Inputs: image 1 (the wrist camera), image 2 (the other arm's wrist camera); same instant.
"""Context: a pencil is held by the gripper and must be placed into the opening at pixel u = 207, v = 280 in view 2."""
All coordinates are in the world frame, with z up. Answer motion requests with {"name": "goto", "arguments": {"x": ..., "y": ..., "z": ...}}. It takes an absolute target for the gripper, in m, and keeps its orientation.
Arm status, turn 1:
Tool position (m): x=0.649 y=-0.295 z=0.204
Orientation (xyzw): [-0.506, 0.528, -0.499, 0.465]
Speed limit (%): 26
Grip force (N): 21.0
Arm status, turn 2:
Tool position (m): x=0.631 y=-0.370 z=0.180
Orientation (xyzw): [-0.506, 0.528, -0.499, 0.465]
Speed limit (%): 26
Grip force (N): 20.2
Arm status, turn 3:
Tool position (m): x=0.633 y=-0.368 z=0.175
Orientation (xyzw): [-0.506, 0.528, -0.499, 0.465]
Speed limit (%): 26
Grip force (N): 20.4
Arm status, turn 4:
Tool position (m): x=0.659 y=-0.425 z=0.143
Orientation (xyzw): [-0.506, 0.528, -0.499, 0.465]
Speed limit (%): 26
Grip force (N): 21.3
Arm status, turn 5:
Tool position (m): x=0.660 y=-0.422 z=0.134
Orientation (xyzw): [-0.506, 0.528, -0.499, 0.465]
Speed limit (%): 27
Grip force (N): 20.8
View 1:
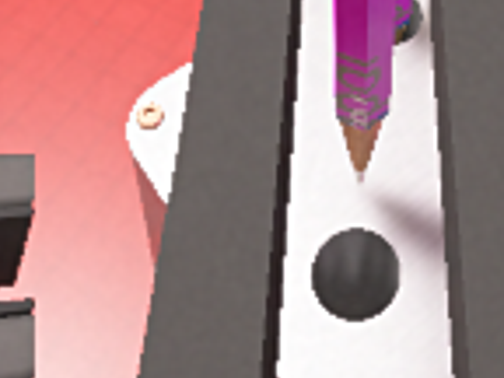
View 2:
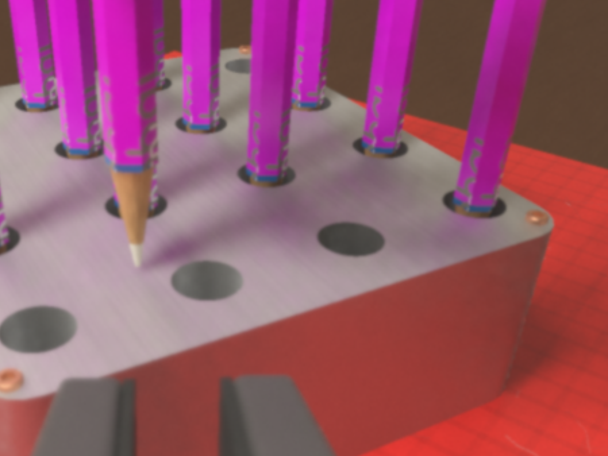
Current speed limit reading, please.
27%
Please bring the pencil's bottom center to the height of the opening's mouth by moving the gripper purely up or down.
{"name": "goto", "arguments": {"x": 0.660, "y": -0.422, "z": 0.133}}
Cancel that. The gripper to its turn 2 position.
{"name": "goto", "arguments": {"x": 0.631, "y": -0.370, "z": 0.180}}
